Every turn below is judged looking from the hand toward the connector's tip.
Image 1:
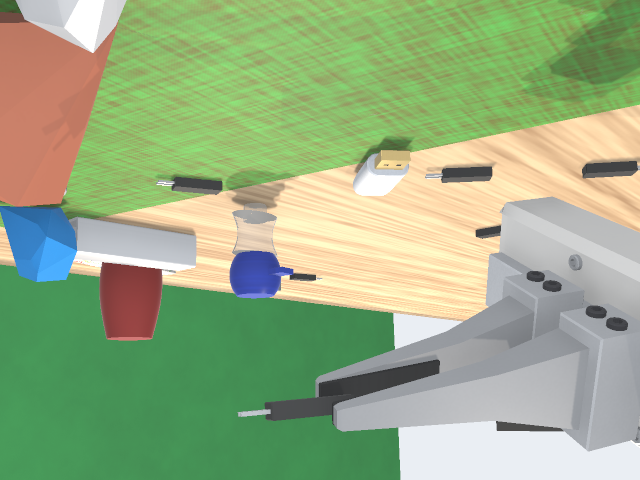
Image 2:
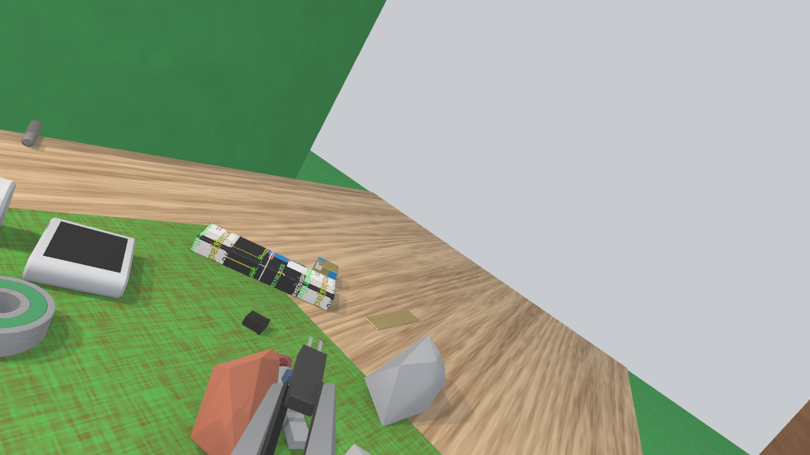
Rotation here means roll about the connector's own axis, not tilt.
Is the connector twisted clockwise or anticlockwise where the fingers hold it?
clockwise
